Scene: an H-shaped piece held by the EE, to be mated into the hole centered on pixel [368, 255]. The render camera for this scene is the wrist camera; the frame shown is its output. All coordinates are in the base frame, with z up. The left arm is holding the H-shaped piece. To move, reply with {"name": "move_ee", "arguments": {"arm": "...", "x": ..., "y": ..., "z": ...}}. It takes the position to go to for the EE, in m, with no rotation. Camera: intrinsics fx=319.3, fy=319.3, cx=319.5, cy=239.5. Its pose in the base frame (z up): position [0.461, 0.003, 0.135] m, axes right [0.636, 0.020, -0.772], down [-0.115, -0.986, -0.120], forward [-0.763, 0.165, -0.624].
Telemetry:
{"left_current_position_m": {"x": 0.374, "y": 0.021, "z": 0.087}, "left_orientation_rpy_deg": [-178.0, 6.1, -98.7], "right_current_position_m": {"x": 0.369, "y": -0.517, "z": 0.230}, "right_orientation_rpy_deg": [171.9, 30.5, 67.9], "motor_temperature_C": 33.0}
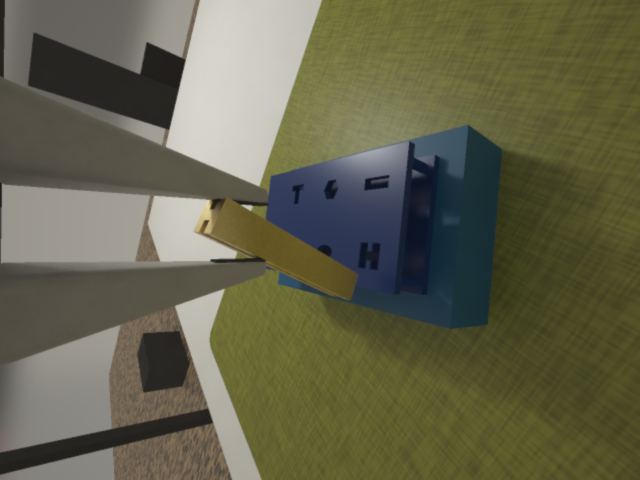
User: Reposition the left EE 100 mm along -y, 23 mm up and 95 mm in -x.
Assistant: {"name": "move_ee", "arguments": {"arm": "left", "x": 0.279, "y": -0.079, "z": 0.110}}
